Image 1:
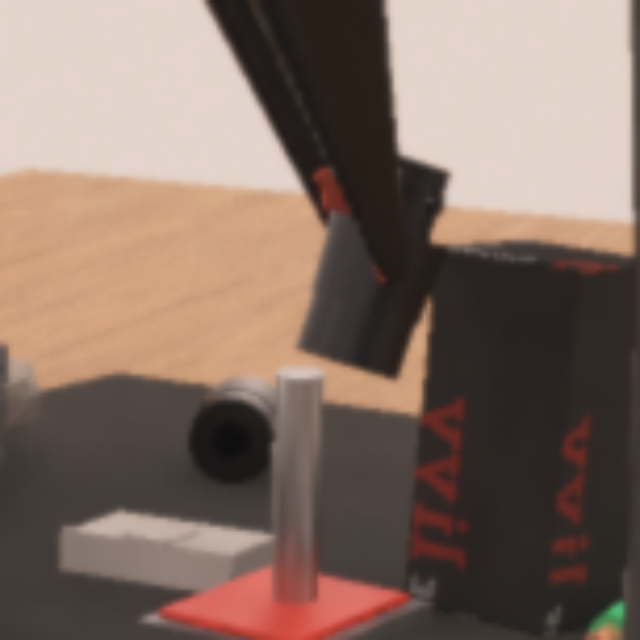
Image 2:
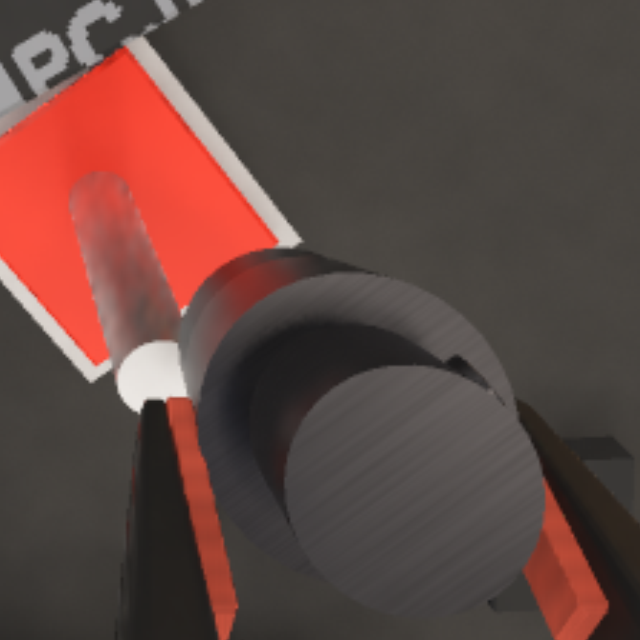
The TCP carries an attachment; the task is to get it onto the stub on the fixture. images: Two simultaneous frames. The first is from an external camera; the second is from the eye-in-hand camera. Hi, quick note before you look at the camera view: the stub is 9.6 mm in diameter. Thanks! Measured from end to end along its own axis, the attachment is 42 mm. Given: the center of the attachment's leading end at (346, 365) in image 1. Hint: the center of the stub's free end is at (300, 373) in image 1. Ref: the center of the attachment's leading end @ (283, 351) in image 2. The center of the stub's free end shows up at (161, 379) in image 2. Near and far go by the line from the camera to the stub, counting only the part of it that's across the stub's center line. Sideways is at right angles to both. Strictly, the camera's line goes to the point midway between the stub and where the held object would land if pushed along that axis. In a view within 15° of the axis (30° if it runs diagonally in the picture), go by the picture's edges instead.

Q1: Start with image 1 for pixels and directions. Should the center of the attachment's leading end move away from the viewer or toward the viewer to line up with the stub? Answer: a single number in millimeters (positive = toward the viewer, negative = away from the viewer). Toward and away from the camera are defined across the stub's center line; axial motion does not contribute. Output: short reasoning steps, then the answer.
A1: Image 1: leading end at (346, 365), stub at (300, 373)
Image 2: leading end at (283, 351), stub at (161, 379)
Let g be the gap along the axis, d the offset away from image 1's camera, and s the offset to the right in image 1
s ≈ 9.2 mm
In image 1 it looks 1.6 mm out along the axis: 0.97 g + 0.23 d = 1.6
In image 2 it looks 13.0 mm across the axis (right is positive): -0.8 d + 0.6 s = 13.0
Solving: g = 3.9 mm, d = -9.4 mm
Answer: -9.4
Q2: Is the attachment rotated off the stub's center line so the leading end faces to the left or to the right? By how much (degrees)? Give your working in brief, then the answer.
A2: Leading end at (346, 365)
30 mm back along its center line: (393, 218)
If it were straight, that would be at (350, 214)
The difference has a component of 44.0 px to the right
At about 5.1 px/mm, that's 44.0 / 5.1 = 8.6 mm
Its tail end leans asin(8.6 / 30) = 17° that way, so its leading end points to the left
Answer: Left, 17°
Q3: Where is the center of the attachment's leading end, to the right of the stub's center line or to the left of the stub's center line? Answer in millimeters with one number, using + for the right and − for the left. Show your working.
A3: Leading end at (346, 365), stub at (300, 373)
Gap along the axis ≈ 3.9 mm
Pushed straight on, it lands at (345, 384)
Its miss has a component of 45.7 px to the right
Scale that way ≈ 4.98 px/mm
Offset = 45.7 / 4.98 = 9.2 mm
Answer: 9.2
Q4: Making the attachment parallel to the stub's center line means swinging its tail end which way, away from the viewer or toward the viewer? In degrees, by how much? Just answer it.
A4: Toward, 13°
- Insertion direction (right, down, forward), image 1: [0.01, 0.93, 0.36]
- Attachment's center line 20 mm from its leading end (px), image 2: (330, 402)
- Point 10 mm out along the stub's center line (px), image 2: (180, 436)
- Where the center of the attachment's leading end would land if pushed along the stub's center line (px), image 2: (272, 331)
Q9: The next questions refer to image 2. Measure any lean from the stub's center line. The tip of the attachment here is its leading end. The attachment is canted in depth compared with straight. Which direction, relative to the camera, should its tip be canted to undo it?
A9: Toward the camera
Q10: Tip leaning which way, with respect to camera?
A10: Away from the camera.
